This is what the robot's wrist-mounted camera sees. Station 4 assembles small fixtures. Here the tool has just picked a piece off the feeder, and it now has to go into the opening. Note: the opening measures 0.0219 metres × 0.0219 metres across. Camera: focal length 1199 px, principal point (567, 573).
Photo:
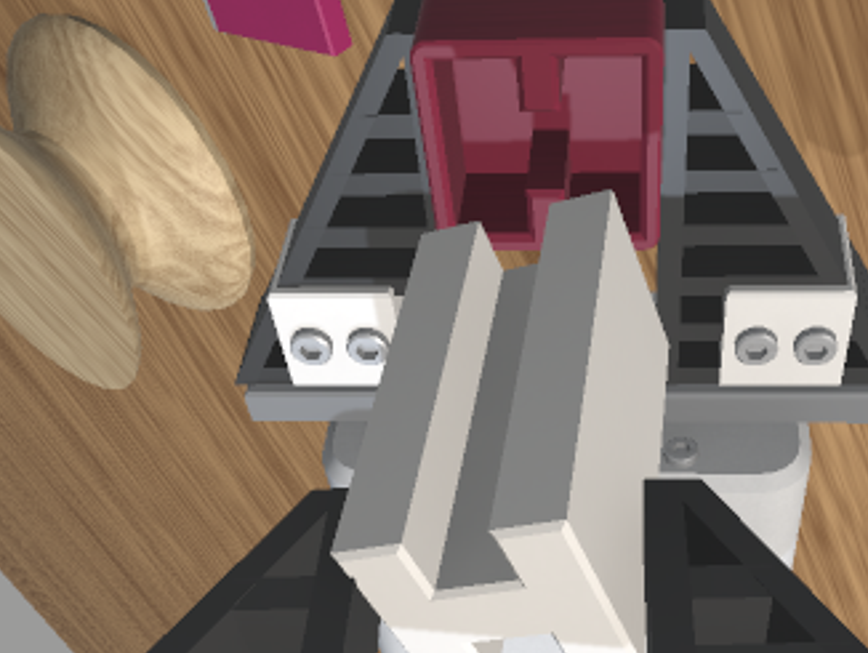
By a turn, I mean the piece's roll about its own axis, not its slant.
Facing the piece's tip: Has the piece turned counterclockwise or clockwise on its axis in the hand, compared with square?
Clockwise
